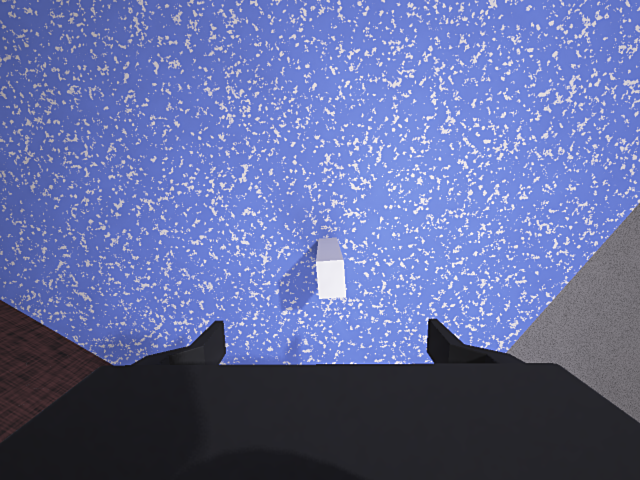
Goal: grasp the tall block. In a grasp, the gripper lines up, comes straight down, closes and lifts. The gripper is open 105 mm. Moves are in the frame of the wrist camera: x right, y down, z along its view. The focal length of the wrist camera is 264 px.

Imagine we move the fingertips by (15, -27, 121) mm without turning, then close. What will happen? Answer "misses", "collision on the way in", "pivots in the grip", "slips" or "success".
success

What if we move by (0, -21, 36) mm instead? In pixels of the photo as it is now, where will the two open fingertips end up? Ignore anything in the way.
(244, 285) and (405, 283)

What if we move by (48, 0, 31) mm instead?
(317, 319) and (482, 317)

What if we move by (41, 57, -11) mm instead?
(302, 462) and (522, 463)

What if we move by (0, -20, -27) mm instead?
(201, 313) and (454, 311)
